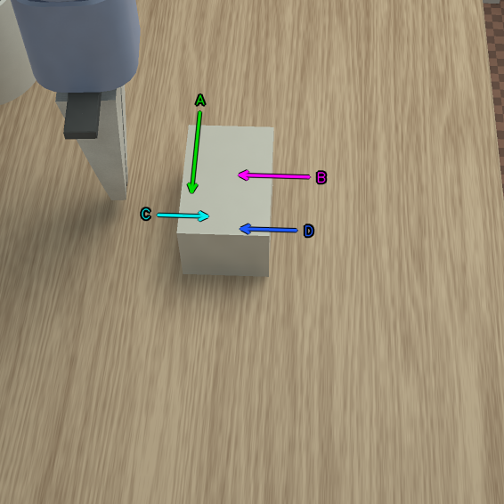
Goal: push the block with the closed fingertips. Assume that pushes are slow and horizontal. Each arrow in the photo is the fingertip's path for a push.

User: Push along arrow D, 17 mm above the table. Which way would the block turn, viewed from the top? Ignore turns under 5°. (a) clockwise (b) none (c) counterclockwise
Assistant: a
